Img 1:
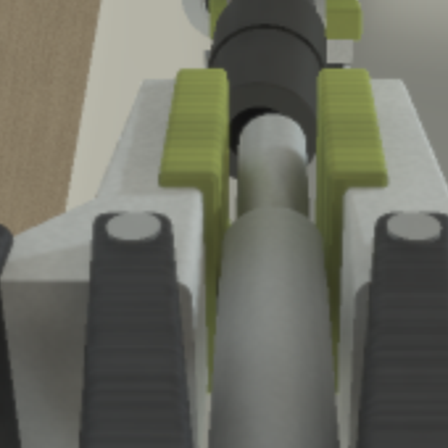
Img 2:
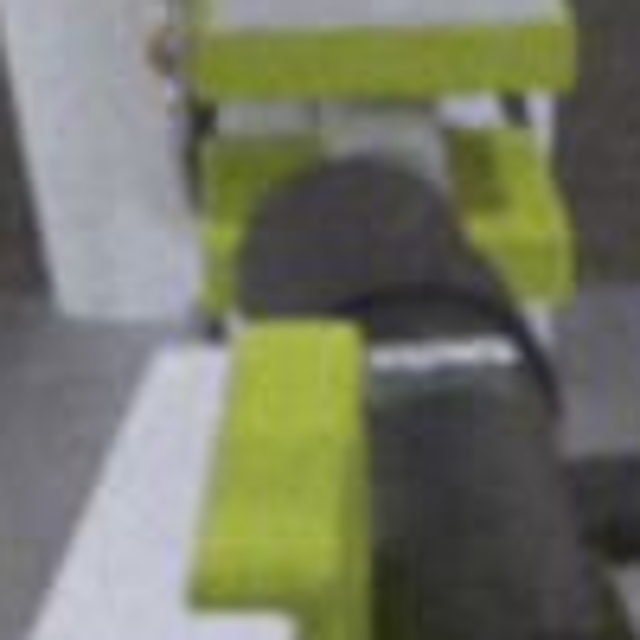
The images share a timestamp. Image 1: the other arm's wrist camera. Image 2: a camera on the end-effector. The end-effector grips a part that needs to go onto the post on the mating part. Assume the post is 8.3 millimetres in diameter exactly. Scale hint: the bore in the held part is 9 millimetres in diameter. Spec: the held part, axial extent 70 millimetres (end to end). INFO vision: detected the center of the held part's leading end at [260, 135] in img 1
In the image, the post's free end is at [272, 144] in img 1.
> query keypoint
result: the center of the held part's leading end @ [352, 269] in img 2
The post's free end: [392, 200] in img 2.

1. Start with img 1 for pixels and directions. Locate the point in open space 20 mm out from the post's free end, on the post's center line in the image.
[272, 79]
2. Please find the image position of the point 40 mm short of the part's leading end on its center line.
[273, 8]
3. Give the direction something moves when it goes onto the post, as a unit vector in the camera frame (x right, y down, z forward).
[0.00, 0.47, -0.88]
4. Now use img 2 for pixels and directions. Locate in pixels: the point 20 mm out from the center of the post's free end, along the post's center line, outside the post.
[412, 306]
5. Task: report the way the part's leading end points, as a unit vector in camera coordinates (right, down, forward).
[-0.18, -0.39, 0.91]
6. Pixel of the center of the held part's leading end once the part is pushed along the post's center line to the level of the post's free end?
[345, 224]
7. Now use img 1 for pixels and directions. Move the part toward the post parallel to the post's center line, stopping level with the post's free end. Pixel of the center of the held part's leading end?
[259, 167]
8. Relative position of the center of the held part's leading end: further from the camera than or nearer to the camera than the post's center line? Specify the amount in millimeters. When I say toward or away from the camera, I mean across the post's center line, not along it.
further, 3.3 mm
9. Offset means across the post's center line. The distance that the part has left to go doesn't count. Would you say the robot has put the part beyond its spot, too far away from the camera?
Yes
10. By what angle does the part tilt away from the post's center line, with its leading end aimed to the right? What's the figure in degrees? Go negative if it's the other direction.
-3
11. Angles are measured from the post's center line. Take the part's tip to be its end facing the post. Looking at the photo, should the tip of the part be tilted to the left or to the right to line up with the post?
To the right.
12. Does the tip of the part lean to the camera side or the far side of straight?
It leans to the far side, by 4°.
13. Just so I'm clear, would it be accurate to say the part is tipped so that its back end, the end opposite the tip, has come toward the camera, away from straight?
Yes
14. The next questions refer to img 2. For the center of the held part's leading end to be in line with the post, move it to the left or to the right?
right
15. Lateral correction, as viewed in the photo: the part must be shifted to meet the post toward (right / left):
Right
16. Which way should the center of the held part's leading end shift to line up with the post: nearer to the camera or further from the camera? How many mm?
nearer, 1.2 mm
